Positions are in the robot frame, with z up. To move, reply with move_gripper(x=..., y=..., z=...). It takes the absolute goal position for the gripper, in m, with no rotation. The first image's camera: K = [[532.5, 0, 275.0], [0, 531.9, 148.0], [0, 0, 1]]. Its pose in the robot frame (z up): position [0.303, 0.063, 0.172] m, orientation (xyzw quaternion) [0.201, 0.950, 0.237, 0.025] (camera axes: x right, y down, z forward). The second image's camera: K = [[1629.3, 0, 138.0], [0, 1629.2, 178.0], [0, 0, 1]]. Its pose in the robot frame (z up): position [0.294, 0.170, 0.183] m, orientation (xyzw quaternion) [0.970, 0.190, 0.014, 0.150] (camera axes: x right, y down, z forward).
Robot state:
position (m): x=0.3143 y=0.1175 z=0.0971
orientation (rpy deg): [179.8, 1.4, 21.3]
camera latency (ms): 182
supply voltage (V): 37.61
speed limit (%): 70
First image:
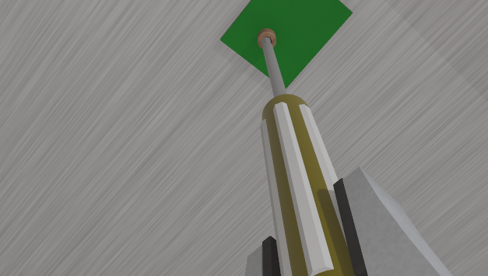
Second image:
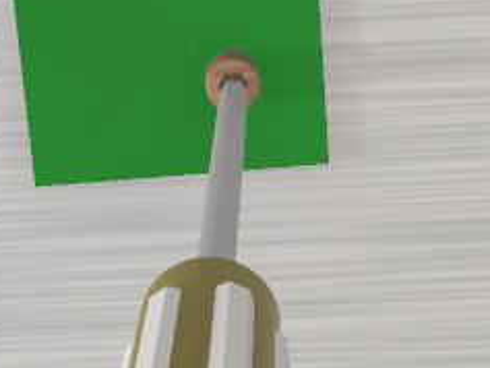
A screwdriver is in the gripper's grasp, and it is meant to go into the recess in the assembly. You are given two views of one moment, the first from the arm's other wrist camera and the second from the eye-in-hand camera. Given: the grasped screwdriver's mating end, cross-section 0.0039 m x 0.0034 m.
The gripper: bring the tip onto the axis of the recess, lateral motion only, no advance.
move_gripper(x=0.3140, y=0.1180, z=0.0971)

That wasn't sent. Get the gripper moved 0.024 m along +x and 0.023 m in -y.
move_gripper(x=0.3383, y=0.0945, z=0.0971)
